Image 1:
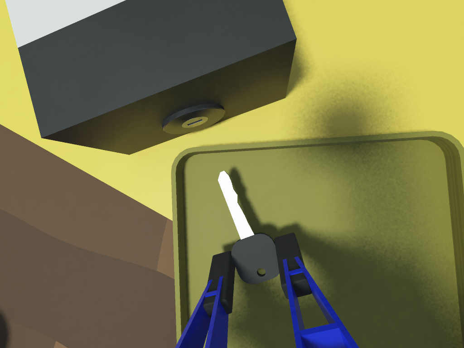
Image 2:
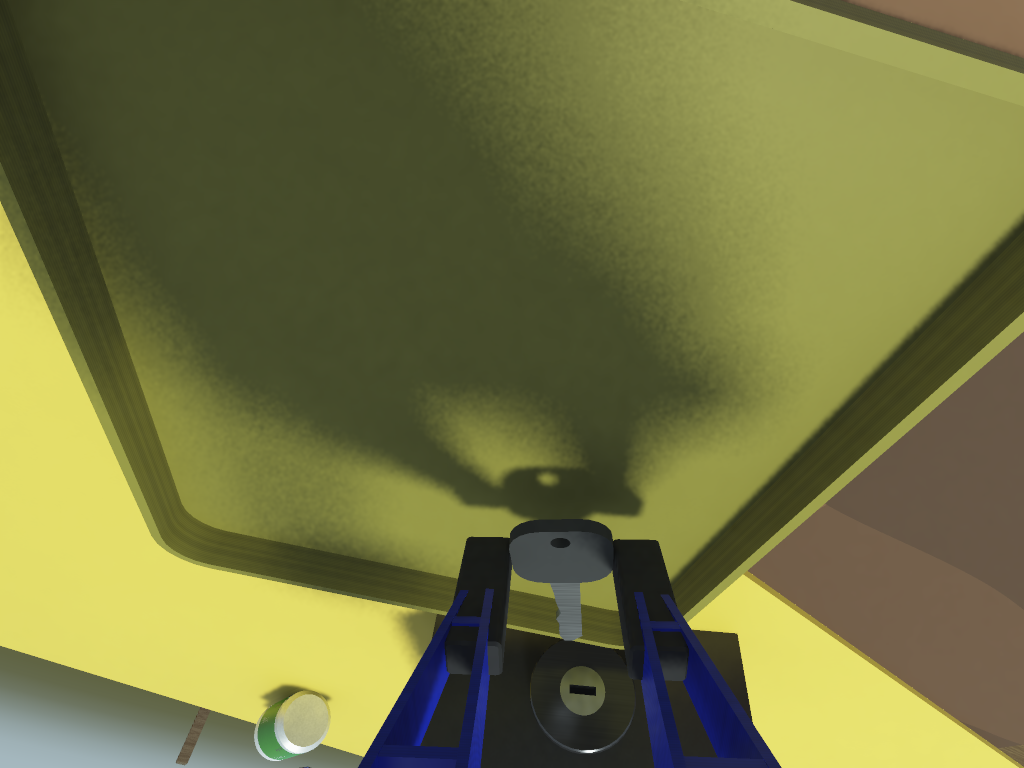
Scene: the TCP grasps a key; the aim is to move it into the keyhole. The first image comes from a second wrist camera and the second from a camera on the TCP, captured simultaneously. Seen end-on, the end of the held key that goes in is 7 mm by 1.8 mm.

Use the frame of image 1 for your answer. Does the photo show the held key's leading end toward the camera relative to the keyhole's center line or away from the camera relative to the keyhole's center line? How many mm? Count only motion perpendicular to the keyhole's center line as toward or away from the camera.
Away, 3.4 mm

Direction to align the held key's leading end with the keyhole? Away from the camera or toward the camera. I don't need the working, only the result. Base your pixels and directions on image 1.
Toward

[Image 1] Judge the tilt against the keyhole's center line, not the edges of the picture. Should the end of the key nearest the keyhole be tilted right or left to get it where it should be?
right

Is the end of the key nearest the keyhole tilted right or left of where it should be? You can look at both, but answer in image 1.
left

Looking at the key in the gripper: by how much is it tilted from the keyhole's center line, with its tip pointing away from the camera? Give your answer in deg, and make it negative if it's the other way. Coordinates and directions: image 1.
1
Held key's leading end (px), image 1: (222, 171)
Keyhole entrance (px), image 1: (195, 122)
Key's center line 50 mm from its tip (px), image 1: (261, 270)
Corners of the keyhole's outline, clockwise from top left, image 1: (187, 124), (201, 119), (202, 120), (188, 125)
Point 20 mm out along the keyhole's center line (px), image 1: (207, 161)
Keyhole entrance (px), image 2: (582, 690)
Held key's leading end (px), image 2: (568, 637)
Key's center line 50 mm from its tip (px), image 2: (560, 537)
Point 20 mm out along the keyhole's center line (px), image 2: (585, 664)
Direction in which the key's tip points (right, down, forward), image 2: [0.10, 0.72, 0.68]
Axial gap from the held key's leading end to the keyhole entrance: 26.4 mm
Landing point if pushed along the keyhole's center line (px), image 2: (566, 672)
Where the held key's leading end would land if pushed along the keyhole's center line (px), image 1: (206, 121)
